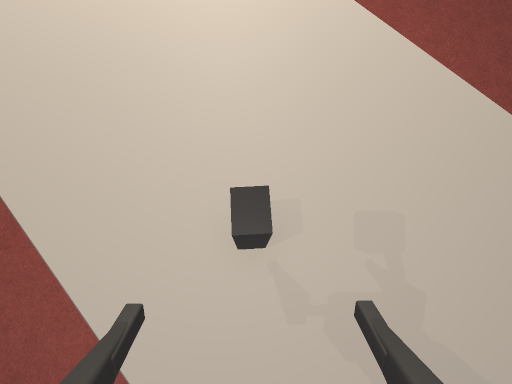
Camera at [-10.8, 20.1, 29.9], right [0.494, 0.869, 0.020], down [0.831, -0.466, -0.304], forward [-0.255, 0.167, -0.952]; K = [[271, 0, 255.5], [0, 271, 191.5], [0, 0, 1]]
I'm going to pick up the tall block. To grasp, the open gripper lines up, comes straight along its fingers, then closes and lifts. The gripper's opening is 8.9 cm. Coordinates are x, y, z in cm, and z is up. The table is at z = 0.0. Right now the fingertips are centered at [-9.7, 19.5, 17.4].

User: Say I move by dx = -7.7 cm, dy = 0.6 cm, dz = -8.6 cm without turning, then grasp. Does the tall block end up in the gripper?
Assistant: No

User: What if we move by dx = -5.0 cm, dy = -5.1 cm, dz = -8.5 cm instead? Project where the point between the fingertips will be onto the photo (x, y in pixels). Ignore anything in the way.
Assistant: [157, 269]

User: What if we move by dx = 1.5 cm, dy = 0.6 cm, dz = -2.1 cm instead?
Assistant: [275, 326]

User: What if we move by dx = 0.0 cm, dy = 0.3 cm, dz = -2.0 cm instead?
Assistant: [255, 302]

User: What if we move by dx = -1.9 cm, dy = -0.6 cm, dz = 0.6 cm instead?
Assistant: [215, 276]

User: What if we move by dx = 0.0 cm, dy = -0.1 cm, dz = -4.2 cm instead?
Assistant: [248, 302]

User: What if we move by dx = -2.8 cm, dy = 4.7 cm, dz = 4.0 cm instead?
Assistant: [331, 172]

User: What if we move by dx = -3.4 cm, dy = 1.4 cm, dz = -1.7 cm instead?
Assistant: [242, 231]

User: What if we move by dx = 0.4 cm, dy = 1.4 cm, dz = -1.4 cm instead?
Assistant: [279, 299]
